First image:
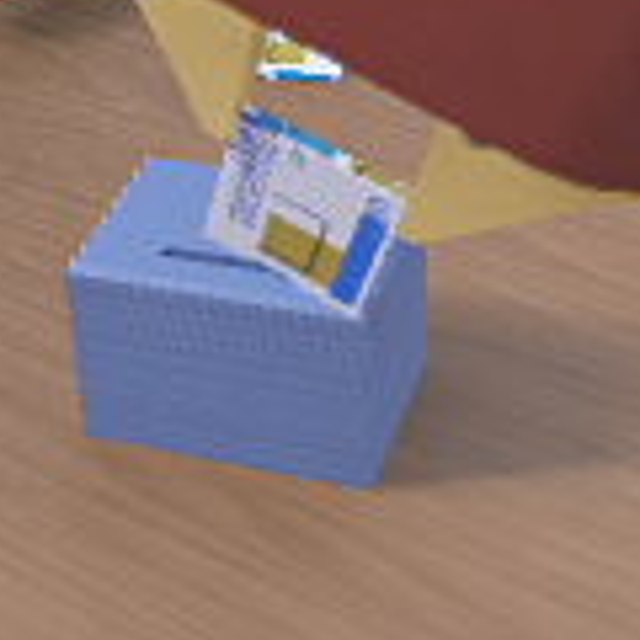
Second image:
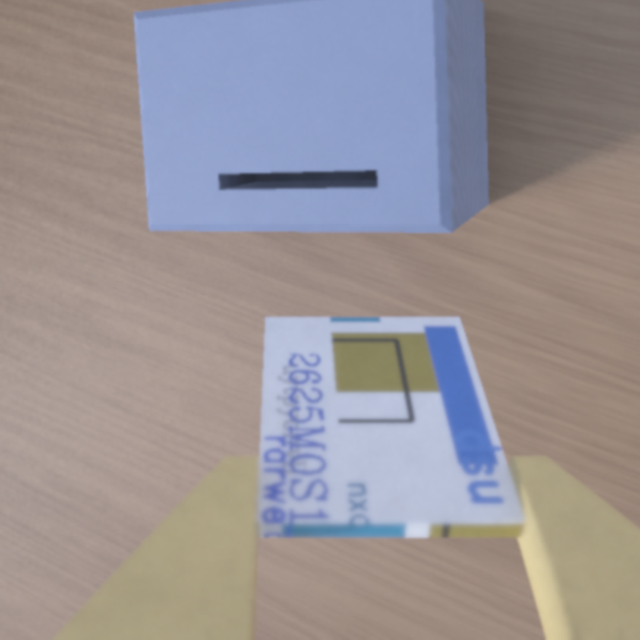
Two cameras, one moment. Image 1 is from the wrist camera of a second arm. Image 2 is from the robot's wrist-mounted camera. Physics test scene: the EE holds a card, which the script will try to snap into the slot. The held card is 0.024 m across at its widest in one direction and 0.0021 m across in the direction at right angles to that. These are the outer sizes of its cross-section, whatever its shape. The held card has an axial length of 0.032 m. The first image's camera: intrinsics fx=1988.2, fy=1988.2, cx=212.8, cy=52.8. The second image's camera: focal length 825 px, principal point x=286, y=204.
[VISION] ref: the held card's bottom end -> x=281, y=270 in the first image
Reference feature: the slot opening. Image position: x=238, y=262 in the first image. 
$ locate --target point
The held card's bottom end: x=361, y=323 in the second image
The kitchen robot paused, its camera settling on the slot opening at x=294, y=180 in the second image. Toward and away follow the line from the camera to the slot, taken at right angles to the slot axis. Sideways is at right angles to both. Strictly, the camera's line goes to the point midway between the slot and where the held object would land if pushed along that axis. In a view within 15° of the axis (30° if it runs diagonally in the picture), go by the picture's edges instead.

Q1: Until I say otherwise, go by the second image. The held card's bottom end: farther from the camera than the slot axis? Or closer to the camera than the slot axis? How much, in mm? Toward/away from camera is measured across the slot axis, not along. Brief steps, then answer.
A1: The second image: leading end at x=361, y=323, slot at x=294, y=180
The first image: leading end at x=281, y=270, slot at x=238, y=262
Let g be the gap along the axis, d the offset away from the second image's camera, and s the offset downward in the second image
s ≈ 20.8 mm
In the second image it looks -3.8 mm out along the axis: 0.39 g + 0.9 d - 0.21 s = -3.8
In the first image it looks -1.5 mm out along the axis: 0.82 g - 0.04 d - 0.57 s = -1.5
Solving: g = 12.4 mm, d = -4.7 mm
Answer: closer, 4.7 mm
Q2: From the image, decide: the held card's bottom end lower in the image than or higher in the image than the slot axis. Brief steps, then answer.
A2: Leading end at x=361, y=323, slot at x=294, y=180
Gap along the axis ≈ 12.4 mm
Pushed straight in, it lands at x=388, y=300
Its miss has a component of 149.2 px down in the image
Scale that way ≈ 7.15 px/mm
Offset = 149.2 / 7.15 = 20.9 mm
Answer: lower
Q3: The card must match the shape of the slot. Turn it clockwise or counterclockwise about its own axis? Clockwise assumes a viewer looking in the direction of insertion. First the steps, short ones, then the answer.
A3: Across its leading end, its midline runs from x=265, y=323 to x=458, y=323
Matched to the slot, that would run from x=266, y=332 to x=458, y=313
So it's rolled about 7° clockwise
Answer: counterclockwise
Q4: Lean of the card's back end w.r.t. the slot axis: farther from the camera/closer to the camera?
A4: closer
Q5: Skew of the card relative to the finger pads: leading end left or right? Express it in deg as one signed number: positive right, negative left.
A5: 0
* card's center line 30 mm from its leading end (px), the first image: x=322, y=159
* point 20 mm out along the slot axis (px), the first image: x=230, y=149
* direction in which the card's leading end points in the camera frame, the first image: [-0.14, 0.56, 0.82]
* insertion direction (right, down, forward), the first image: [0.06, 0.88, 0.48]
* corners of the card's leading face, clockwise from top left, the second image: x=265, y=316, x=459, y=316, x=457, y=330, x=265, y=330
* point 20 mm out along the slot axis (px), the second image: x=232, y=196
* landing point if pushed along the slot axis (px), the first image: x=285, y=343
